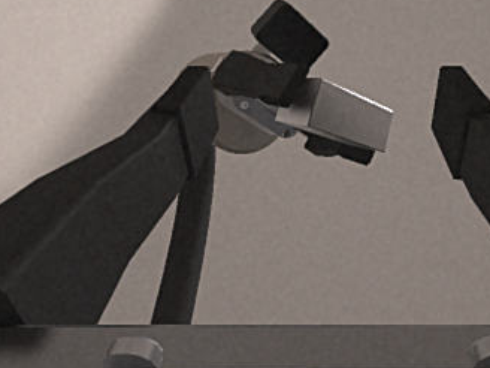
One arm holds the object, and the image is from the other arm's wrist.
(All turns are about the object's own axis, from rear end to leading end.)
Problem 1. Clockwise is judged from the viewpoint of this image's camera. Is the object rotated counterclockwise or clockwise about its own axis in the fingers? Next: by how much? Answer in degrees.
counterclockwise, 13 degrees

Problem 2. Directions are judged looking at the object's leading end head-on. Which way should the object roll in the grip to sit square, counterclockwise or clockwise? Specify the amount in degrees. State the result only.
clockwise, 13 degrees

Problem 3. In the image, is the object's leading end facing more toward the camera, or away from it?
toward

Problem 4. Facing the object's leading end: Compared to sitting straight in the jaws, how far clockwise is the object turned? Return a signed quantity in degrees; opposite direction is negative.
-13
